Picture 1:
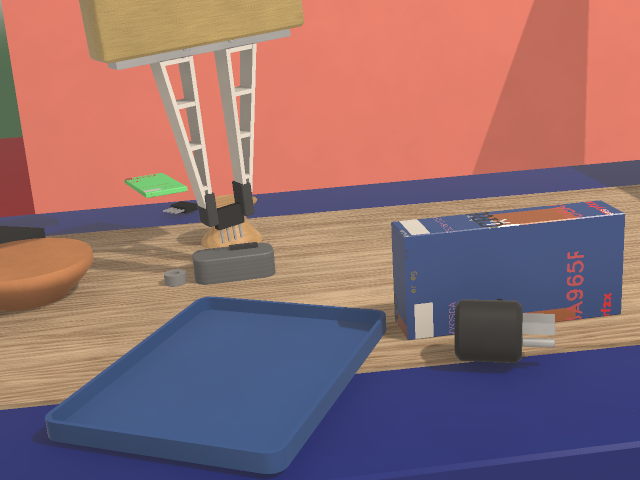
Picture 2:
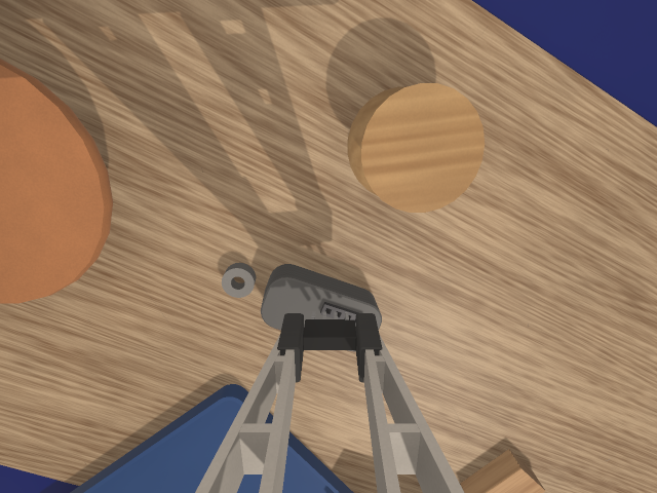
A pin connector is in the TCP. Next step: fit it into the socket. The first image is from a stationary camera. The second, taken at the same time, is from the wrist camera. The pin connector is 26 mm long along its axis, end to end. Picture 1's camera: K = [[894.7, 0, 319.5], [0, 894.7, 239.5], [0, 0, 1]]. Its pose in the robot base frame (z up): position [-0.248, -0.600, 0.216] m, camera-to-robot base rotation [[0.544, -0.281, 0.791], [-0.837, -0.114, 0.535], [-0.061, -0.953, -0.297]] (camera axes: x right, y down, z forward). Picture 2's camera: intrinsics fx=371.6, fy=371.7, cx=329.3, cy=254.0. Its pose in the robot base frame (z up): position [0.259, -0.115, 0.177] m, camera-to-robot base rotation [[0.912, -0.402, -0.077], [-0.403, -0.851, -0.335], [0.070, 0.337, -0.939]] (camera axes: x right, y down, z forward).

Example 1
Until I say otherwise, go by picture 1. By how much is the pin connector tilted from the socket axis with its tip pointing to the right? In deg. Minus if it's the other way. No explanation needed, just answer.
+5

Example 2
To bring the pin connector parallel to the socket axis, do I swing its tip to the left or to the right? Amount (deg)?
Left, 5°

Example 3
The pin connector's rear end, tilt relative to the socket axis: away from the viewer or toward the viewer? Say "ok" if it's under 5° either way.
ok

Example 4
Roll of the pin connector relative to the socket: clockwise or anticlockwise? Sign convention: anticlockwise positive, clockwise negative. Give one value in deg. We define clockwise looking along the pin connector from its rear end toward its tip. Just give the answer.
+22

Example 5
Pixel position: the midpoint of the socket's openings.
(243, 244)

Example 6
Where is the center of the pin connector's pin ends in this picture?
(232, 240)

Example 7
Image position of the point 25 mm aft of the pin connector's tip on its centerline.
(226, 207)

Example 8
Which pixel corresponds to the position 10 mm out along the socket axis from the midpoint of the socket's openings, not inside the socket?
(242, 231)

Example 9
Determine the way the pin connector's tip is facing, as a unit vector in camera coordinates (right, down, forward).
[0.14, 0.94, 0.32]

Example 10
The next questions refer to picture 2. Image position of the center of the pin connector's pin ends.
(330, 313)

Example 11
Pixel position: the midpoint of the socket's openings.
(343, 316)

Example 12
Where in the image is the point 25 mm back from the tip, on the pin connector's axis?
(329, 342)

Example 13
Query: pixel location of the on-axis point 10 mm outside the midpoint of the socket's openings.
(345, 326)

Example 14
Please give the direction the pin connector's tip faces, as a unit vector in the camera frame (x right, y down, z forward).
[0.01, -0.32, 0.95]

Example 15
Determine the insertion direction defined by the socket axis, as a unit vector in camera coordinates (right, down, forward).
[-0.07, -0.34, 0.94]

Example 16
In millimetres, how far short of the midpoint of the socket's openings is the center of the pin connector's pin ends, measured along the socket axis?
4 mm

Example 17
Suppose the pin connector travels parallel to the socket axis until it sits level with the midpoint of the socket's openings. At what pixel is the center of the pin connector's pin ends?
(329, 309)

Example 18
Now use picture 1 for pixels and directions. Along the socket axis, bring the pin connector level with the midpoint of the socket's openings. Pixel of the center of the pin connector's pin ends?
(233, 245)
